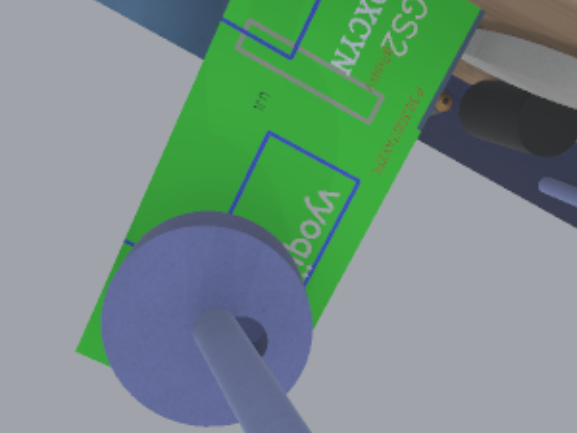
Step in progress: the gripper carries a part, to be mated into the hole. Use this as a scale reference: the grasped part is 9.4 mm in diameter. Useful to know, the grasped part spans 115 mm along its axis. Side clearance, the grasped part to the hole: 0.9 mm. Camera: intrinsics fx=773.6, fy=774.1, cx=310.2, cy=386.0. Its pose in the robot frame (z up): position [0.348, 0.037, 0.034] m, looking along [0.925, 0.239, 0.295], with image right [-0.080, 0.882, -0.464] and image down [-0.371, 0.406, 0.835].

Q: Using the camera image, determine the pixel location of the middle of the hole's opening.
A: (241, 341)
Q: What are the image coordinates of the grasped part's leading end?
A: (215, 329)
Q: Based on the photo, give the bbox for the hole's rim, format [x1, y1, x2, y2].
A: [214, 316, 267, 366]
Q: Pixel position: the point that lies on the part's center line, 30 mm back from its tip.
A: (256, 398)
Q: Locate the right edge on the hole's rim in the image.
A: (267, 343)
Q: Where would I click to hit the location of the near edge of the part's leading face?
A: (216, 308)
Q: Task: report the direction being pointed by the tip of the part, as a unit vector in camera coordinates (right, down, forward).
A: [-0.34, -0.46, 0.82]
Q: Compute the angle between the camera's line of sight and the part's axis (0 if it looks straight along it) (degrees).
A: 28 degrees
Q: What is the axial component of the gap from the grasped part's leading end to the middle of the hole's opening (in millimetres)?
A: 1.5 mm
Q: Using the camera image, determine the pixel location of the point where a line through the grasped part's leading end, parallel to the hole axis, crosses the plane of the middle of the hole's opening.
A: (215, 327)
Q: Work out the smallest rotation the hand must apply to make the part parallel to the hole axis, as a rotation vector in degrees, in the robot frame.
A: [0, 1, 17]
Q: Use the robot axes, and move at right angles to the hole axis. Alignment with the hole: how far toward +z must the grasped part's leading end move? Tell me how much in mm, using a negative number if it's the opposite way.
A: +0.5
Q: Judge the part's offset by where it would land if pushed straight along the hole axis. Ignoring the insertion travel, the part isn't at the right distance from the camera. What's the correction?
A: Move it farther from the camera.
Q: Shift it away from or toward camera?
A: Away
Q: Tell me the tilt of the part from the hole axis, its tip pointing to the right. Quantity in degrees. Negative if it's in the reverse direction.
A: -16
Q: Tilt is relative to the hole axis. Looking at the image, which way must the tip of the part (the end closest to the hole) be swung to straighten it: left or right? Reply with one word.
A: right
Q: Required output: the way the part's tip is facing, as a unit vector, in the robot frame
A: [0.96, -0.30, 0.01]
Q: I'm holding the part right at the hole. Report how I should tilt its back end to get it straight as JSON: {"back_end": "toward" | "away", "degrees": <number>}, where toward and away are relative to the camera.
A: {"back_end": "toward", "degrees": 6}
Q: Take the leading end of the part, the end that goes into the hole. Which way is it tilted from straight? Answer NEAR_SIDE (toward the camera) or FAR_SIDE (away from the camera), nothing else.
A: NEAR_SIDE
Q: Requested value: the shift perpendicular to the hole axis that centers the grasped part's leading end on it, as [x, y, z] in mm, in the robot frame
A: [0.0, 6.2, 0.5]
